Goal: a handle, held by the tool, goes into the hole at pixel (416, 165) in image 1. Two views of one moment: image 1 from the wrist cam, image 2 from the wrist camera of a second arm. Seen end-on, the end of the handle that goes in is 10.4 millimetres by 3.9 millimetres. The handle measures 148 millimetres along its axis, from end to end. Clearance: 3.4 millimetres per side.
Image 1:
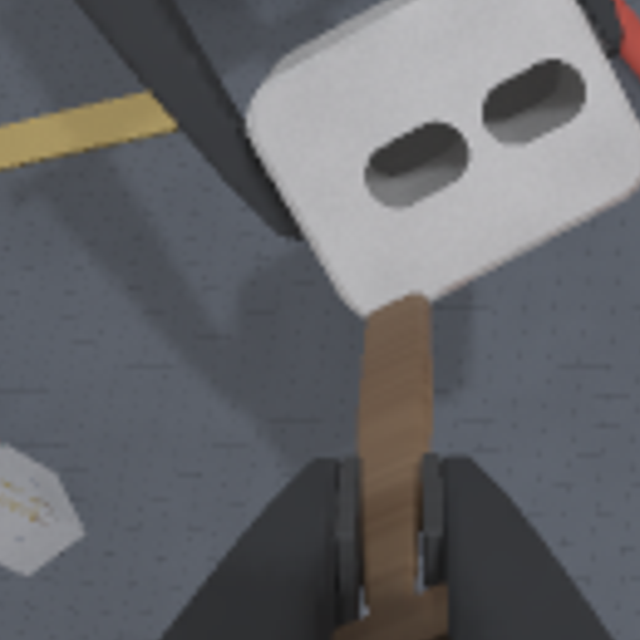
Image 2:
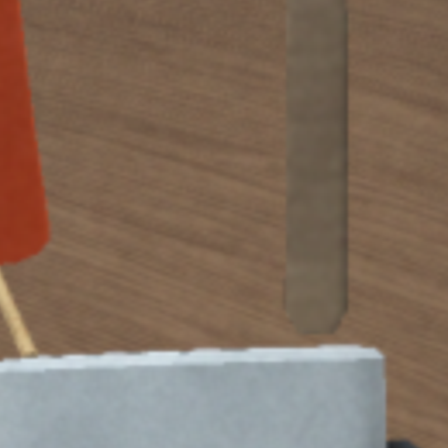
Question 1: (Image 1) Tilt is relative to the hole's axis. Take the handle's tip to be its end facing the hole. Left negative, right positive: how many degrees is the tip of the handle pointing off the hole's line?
2°

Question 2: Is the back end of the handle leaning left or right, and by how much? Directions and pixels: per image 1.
Left, 2°

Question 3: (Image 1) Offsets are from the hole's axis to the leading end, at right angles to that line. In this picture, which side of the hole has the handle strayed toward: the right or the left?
It has strayed toward the left.

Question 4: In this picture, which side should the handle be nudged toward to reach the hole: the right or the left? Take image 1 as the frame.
It should be nudged toward the right.

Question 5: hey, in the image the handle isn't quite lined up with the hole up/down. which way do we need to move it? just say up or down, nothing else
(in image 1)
up

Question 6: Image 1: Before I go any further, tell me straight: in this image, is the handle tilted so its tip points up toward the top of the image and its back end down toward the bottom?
Yes

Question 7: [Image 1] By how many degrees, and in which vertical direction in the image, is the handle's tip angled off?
2° up

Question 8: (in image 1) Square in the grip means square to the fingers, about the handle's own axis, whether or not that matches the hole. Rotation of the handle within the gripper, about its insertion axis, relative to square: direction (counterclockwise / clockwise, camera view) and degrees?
counterclockwise, 24°
